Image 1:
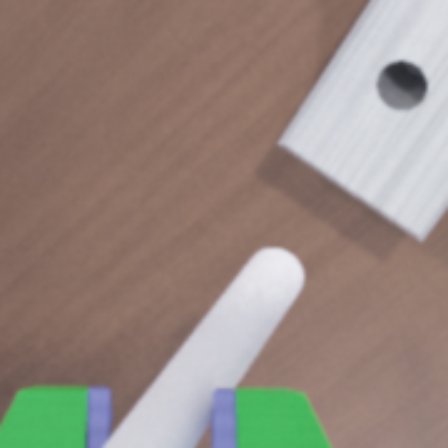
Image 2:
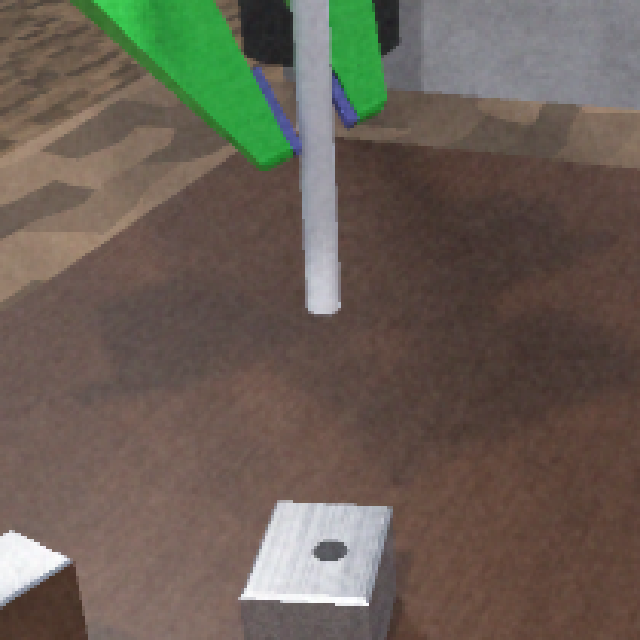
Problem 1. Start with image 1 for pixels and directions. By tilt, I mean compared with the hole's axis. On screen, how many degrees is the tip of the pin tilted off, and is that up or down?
3°, up
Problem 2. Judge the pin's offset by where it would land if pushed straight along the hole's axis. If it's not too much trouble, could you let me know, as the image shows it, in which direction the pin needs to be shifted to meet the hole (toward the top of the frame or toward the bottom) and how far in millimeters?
Toward the top of the frame, 10 mm
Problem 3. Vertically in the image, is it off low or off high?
Low
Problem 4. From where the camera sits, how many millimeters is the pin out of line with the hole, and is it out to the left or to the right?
5 mm, to the left
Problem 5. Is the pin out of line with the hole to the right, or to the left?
left
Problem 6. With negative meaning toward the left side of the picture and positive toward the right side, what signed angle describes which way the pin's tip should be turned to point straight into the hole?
-2°
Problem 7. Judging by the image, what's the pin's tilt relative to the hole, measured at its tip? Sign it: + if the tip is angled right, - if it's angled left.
2°
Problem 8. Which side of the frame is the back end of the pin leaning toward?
Left
